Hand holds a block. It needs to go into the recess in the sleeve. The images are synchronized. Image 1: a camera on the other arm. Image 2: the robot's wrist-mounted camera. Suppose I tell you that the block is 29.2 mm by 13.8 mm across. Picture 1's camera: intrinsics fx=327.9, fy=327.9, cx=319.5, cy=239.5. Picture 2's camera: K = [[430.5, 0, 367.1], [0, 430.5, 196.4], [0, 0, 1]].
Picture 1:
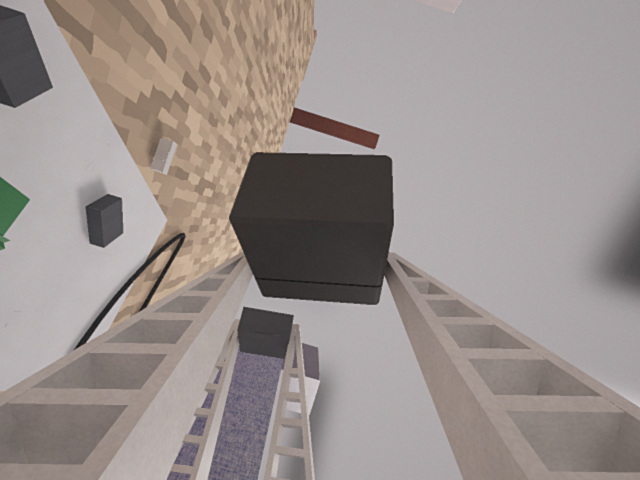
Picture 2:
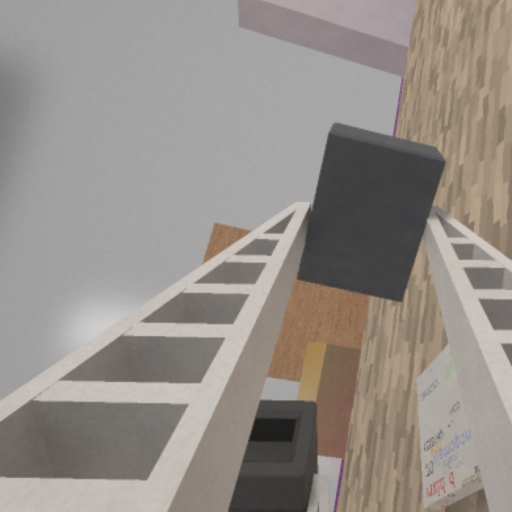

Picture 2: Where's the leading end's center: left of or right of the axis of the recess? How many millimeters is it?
right, 33.9 mm

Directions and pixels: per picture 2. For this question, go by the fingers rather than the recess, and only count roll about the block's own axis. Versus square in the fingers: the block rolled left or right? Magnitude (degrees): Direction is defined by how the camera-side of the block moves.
0°

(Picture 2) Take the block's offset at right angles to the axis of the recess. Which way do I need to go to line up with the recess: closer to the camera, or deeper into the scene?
Deeper into the scene.

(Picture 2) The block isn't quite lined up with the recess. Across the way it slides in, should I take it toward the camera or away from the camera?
away

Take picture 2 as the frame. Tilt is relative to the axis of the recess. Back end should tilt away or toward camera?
away

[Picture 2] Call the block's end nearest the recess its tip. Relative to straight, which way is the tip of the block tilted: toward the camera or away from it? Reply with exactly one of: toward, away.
away

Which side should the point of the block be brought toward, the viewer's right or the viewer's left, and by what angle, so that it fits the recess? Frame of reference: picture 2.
The viewer's right, 12°
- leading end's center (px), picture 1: (266, 321)
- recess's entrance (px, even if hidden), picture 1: (322, 267)
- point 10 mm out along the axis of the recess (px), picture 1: (324, 280)
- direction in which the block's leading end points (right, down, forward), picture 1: [0.16, -0.57, -0.80]
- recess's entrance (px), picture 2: (244, 433)
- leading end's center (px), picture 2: (350, 279)
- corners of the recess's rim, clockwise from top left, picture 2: (204, 412), (296, 414), (288, 456), (185, 454)
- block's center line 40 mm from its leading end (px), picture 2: (385, 145)
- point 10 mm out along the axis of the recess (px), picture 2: (241, 409)
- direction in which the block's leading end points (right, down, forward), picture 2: [-0.24, 0.92, 0.32]
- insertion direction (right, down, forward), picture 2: [-0.02, 0.95, 0.32]
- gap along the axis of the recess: 59.0 mm
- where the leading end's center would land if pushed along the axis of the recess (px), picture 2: (348, 438)
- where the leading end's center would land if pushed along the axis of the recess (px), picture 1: (239, 264)

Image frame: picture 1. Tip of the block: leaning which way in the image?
Right

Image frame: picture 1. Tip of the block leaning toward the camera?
Yes

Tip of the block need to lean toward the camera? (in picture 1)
No
